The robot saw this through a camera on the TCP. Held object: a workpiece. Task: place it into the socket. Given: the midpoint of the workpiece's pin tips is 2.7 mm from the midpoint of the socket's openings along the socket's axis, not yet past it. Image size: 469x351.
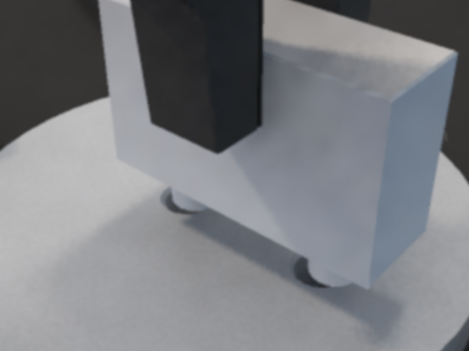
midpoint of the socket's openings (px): x=250, y=229
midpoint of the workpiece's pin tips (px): x=260, y=232
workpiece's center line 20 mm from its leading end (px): x=262, y=136
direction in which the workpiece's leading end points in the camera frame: [-0.01, 0.82, 0.57]
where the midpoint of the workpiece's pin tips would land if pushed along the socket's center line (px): x=260, y=244
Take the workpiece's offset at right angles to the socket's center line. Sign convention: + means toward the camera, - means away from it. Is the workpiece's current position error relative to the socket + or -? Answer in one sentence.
The error is +.
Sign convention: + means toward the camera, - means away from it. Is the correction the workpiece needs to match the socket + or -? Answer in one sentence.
The correction is -.
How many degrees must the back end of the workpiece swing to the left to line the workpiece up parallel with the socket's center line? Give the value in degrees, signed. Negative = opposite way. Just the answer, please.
0
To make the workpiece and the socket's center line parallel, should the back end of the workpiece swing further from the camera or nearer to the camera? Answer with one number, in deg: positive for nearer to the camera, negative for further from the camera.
0
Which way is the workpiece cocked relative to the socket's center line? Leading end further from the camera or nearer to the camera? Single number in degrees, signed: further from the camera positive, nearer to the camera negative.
0
